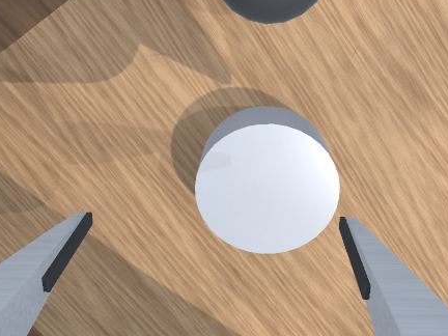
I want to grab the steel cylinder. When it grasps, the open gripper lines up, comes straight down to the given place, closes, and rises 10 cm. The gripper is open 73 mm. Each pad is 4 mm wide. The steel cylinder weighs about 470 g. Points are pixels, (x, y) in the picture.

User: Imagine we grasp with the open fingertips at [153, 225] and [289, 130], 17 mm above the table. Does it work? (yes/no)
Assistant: no
